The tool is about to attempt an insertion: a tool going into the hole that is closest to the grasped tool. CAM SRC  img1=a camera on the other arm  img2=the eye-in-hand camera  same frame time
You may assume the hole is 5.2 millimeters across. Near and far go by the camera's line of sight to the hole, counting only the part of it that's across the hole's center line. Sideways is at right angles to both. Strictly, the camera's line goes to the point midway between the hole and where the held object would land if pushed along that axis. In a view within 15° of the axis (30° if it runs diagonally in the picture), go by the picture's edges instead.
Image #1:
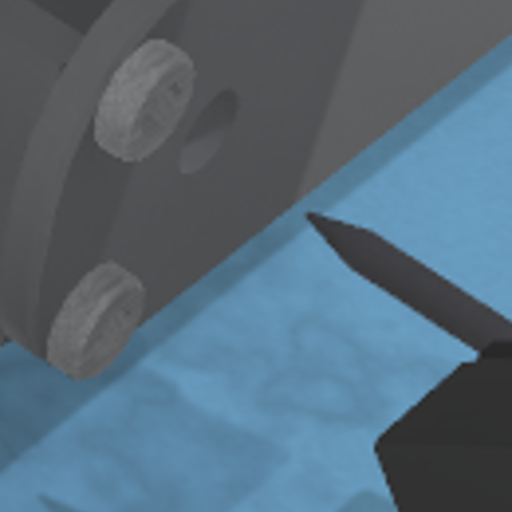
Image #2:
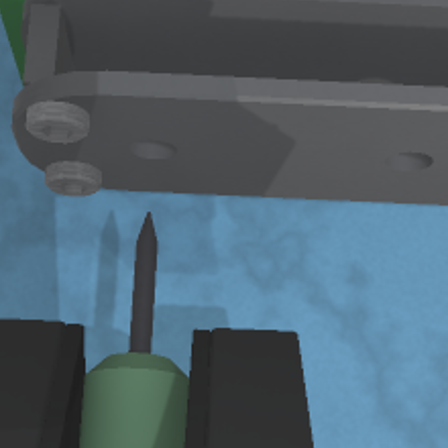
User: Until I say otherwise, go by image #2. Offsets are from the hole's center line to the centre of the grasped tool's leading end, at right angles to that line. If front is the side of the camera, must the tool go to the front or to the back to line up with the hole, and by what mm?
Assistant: To the front, 1.1 mm.
